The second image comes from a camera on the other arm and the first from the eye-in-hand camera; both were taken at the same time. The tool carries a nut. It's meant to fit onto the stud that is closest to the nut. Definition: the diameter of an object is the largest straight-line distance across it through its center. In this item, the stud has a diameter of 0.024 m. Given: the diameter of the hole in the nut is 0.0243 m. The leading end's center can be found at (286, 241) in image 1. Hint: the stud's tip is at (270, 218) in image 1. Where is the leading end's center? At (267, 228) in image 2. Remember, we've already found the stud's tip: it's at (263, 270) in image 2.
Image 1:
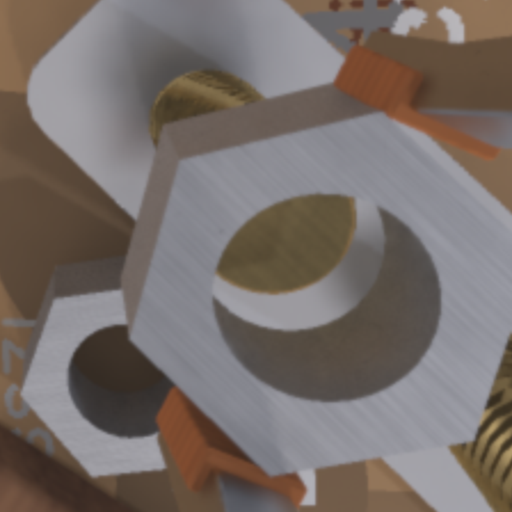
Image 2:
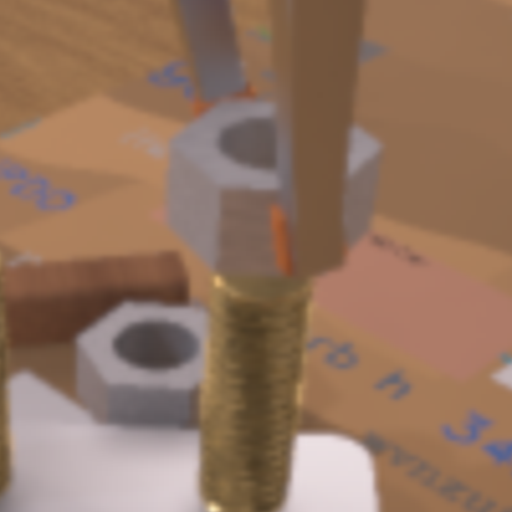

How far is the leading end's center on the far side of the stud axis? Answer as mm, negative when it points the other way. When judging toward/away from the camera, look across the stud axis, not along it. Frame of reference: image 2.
0
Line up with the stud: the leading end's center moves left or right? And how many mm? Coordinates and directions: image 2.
0 mm
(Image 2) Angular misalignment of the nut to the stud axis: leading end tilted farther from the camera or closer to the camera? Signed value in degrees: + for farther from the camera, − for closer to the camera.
0
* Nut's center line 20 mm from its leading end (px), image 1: (323, 297)
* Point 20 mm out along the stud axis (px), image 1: (302, 265)
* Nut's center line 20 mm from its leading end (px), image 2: (274, 144)
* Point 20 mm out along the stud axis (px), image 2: (270, 190)
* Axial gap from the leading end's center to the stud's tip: 11 mm
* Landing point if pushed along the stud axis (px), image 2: (263, 270)
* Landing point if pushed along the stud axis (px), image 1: (270, 217)
